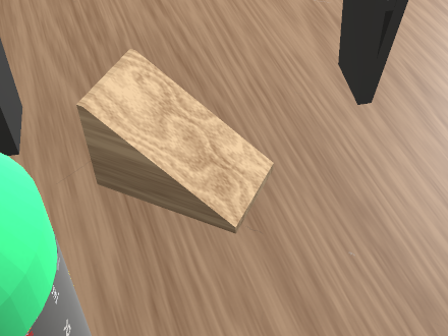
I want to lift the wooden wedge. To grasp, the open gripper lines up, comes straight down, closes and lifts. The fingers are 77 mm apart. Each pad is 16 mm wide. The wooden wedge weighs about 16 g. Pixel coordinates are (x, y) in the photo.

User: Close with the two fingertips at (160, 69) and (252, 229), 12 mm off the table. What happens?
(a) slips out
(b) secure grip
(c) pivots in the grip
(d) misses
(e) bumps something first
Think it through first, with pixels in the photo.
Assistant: Way in: clear.
The fingers overlap it by 18 mm from their tips.
They meet a corner or a slope.
That's too steep for friction to hold.
Answer: a
